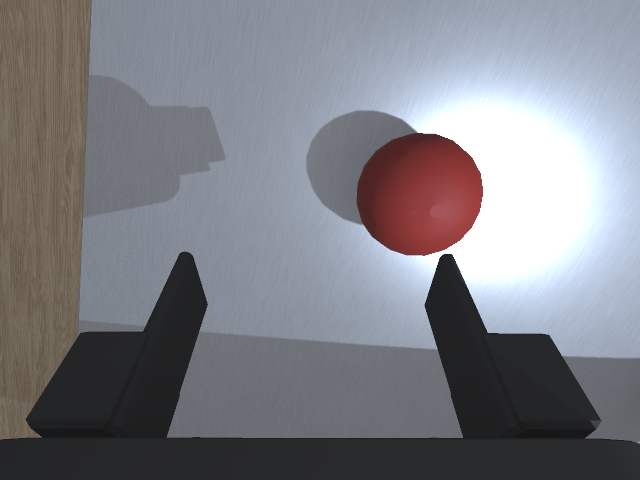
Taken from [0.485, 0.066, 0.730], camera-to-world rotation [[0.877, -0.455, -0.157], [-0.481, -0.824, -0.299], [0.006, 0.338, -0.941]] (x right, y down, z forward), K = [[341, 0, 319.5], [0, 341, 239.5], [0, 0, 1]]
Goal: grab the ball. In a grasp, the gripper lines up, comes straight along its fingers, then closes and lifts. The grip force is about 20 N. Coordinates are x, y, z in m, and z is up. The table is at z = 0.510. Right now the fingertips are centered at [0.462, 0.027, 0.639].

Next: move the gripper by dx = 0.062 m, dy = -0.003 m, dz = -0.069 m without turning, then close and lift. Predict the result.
It slips out of the fingers as they lift.

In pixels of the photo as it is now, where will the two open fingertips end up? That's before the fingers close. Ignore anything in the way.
[363, 158] and [510, 160]

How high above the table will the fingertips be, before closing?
0.060 m

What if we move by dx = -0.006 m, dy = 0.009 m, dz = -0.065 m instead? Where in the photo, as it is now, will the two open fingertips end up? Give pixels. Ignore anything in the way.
[225, 208] and [369, 209]

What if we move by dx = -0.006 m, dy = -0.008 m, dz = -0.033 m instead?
[229, 265] and [399, 266]
